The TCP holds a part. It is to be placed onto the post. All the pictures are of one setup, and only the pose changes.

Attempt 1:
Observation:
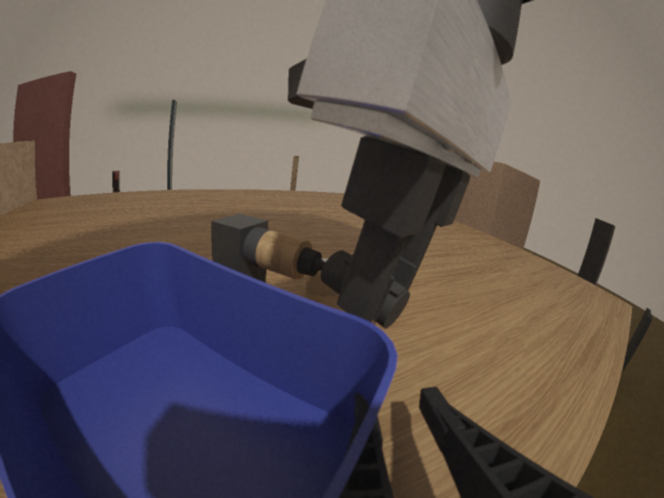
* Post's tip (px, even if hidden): [325, 266]
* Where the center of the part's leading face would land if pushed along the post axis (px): [326, 264]

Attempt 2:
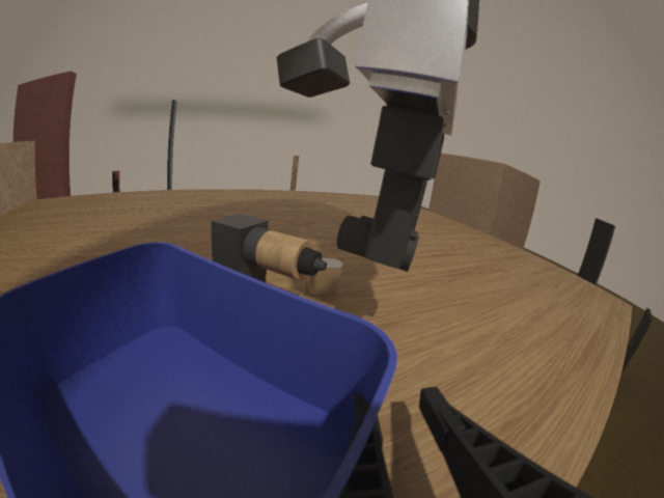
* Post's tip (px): [325, 266]
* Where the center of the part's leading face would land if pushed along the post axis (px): [342, 231]

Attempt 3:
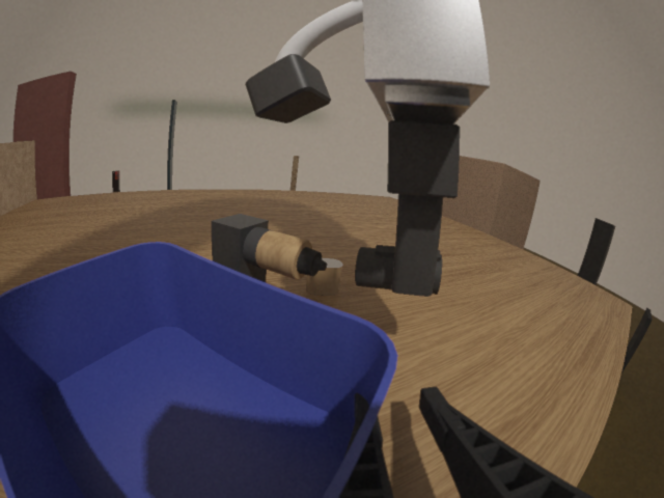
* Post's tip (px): [325, 266]
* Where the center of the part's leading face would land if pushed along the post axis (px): [329, 258]

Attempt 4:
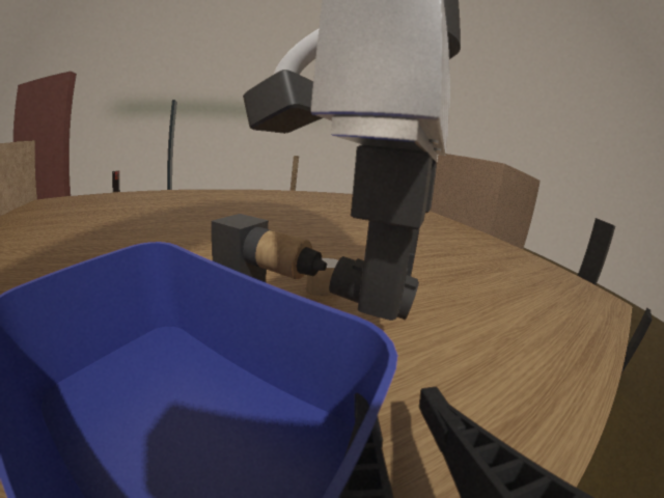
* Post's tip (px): [325, 266]
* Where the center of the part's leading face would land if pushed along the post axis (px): [324, 270]

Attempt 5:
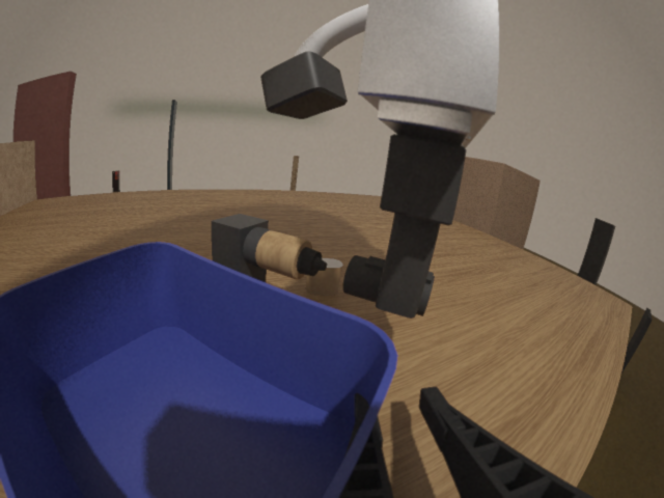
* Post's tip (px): [325, 266]
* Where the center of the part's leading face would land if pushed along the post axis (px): [325, 266]

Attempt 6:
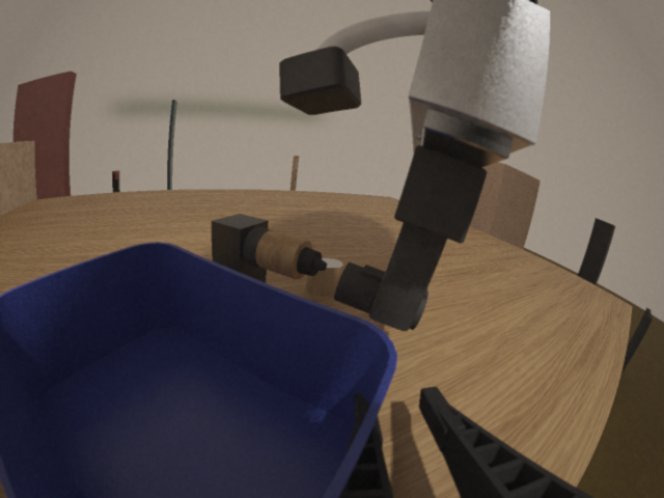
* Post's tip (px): [325, 266]
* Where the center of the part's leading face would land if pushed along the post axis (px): [319, 274]

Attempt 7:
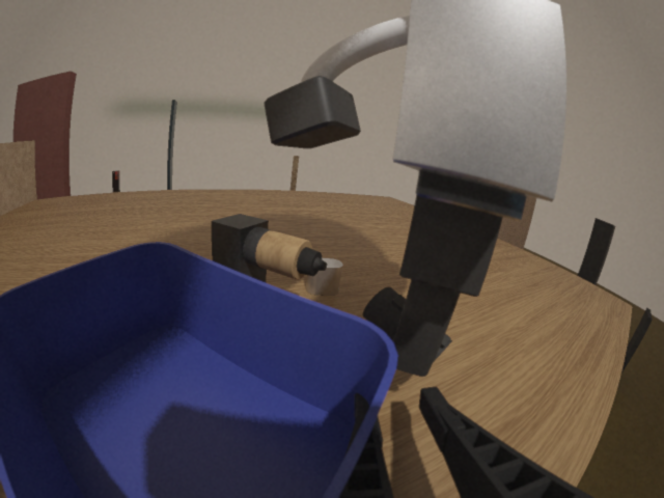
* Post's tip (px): [325, 266]
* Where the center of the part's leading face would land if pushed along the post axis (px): [321, 284]

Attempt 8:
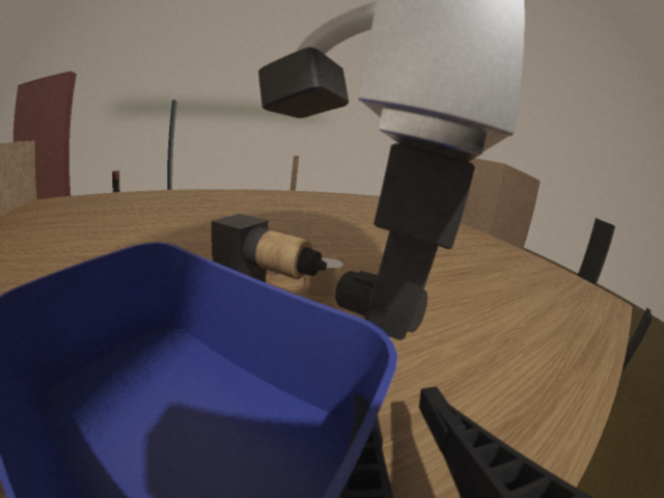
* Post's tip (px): [325, 266]
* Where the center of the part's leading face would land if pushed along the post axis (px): [323, 282]
